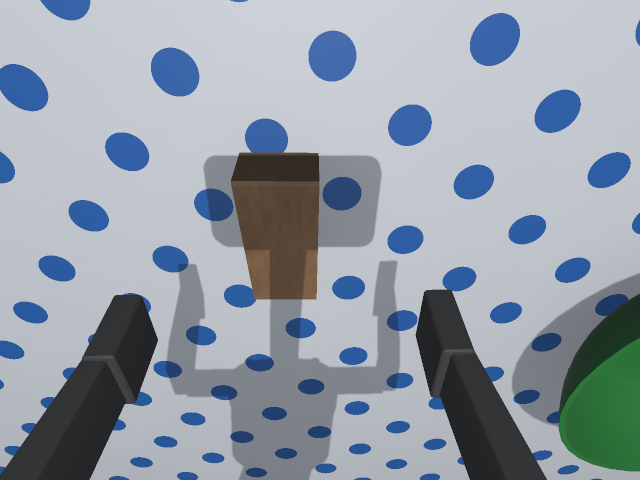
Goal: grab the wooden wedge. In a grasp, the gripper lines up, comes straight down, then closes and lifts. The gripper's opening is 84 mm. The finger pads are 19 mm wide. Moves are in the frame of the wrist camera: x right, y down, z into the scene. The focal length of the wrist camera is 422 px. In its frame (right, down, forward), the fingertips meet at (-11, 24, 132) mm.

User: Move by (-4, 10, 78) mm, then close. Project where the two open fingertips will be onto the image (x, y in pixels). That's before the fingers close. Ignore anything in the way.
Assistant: (204, 309) and (373, 307)

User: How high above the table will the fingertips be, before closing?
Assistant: 9 mm

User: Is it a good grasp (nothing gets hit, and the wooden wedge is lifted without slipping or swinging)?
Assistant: No.
